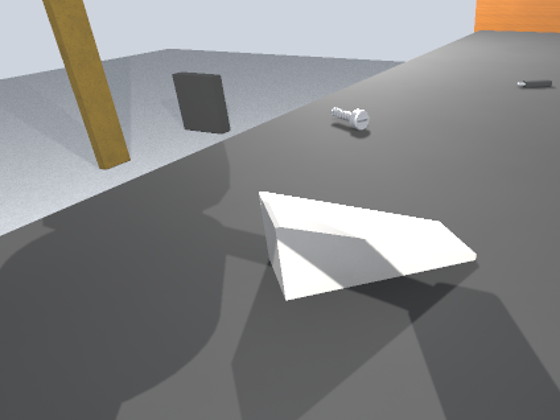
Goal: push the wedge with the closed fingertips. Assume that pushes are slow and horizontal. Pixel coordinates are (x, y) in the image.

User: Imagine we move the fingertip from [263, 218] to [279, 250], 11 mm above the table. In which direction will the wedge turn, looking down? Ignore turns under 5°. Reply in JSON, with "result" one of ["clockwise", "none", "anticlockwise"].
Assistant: {"result": "anticlockwise"}

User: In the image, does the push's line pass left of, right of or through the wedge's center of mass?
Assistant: Left of it

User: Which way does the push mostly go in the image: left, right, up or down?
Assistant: down
